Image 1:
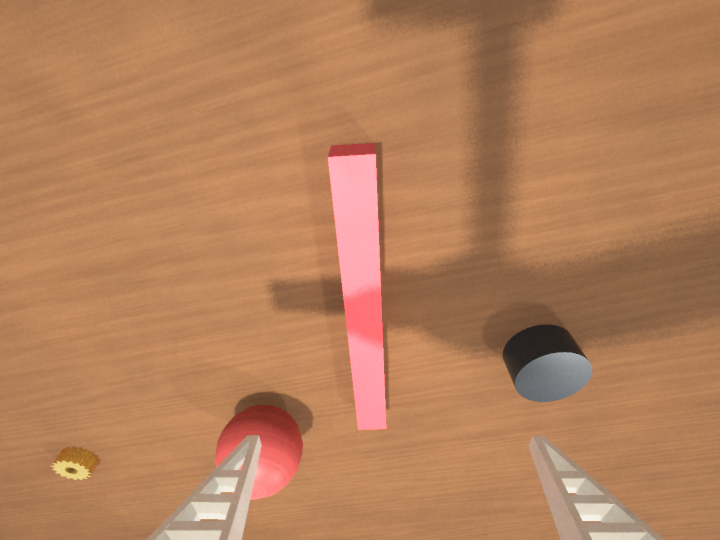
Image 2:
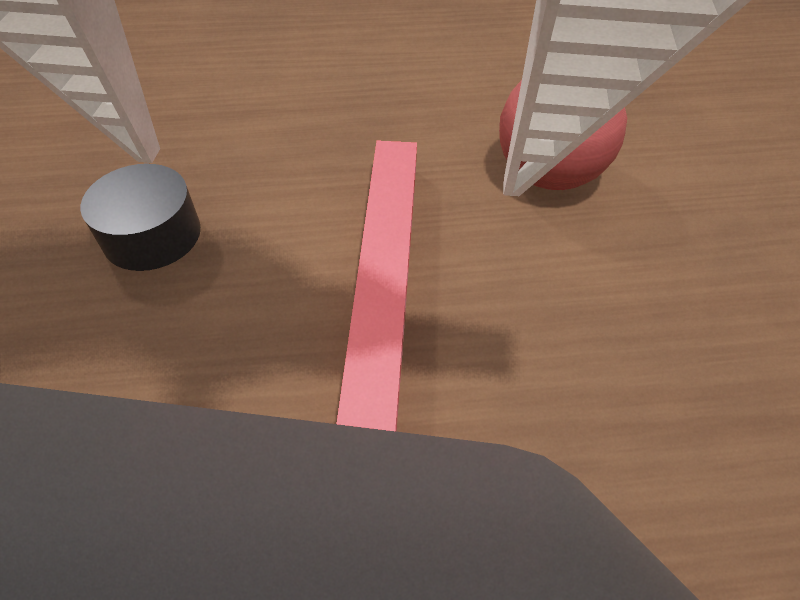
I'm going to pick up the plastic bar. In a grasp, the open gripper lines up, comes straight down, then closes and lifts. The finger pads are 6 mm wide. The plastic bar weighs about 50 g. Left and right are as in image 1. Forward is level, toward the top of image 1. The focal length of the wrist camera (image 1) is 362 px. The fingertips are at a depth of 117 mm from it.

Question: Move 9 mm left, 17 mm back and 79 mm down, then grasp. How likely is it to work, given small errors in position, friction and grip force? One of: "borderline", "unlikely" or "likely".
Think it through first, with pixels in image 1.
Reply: Open fingertips: [283, 319] and [447, 318]
Their height above the table: 11 mm
Way in: clear.
The fingers overlap it by 6 mm from their tips.
Width at the pads: 18 mm
Once gripped, the pads press on it head-on.
Weight: about 50 g
Center of mass: [364, 317], 1 mm horizontally from the middle of where it's gripped
The pads can hold that.
Answer: likely

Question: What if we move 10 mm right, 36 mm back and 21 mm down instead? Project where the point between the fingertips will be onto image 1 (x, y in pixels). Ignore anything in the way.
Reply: [410, 443]

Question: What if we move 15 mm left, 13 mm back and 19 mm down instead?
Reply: [349, 413]
